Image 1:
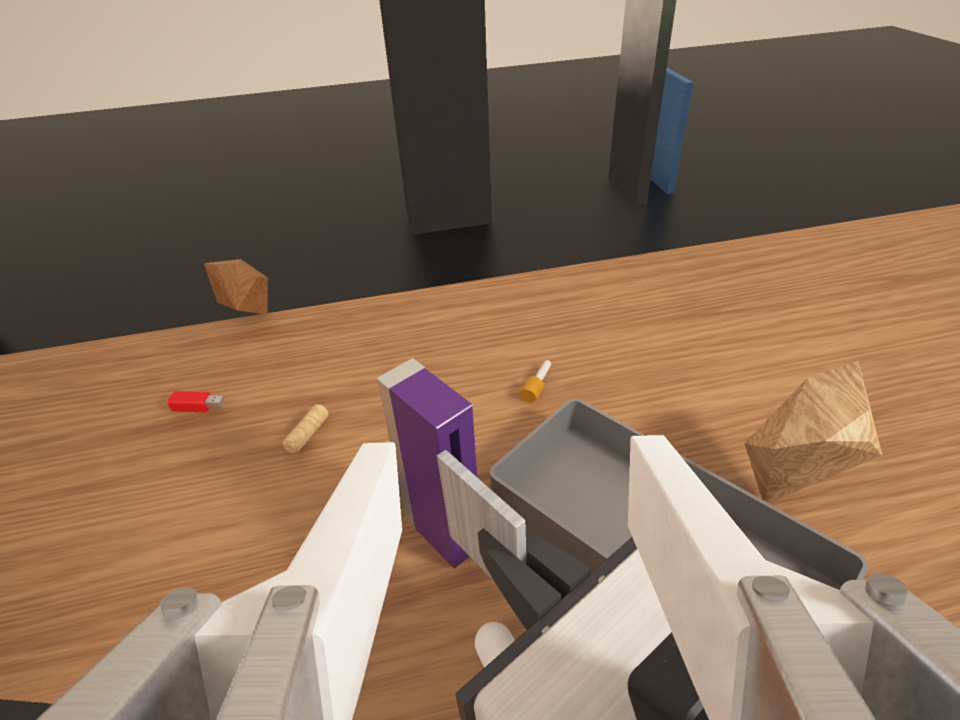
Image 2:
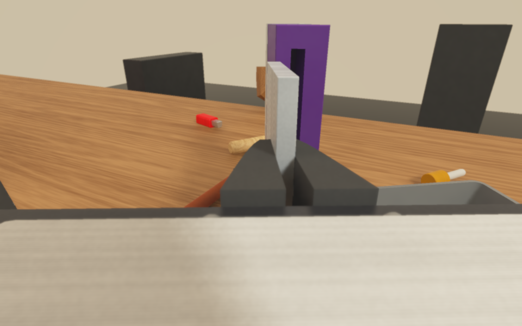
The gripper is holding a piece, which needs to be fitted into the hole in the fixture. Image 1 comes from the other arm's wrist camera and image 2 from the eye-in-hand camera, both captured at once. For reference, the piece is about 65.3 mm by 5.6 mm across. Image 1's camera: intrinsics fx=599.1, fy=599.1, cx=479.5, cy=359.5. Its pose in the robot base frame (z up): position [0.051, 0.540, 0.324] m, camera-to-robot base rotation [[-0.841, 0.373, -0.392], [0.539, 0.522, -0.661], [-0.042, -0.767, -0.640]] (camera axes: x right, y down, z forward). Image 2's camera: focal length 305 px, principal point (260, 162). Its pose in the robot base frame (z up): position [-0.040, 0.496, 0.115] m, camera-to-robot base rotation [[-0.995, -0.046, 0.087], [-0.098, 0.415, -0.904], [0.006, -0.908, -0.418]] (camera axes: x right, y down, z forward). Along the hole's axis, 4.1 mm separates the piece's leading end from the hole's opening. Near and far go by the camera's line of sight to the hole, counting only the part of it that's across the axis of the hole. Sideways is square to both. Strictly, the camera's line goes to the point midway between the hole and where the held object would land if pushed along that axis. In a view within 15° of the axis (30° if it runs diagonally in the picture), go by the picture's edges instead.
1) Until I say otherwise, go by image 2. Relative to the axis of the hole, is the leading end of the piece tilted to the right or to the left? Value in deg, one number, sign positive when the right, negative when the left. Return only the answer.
1
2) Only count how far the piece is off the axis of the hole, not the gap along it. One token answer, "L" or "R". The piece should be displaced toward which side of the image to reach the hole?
R
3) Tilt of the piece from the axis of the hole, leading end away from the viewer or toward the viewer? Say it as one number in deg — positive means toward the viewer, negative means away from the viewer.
-3
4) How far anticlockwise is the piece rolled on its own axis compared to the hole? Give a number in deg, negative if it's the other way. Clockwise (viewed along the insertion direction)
0
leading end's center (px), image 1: (447, 495)
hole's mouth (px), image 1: (458, 474)
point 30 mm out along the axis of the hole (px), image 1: (496, 507)
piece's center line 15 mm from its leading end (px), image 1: (465, 512)
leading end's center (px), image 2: (272, 134)
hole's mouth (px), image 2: (294, 121)
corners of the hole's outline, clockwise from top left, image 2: (291, 48), (305, 48), (297, 182), (285, 182)
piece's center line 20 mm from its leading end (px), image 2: (275, 148)
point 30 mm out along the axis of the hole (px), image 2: (306, 144)
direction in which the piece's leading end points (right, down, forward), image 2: [-0.03, -0.38, 0.93]
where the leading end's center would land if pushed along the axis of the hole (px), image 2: (271, 131)
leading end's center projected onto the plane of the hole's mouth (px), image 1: (443, 490)
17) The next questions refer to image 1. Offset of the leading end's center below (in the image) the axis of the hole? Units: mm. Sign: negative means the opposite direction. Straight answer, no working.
11.9
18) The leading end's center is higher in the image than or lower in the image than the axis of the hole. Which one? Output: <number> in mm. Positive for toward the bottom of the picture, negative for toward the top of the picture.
11.9
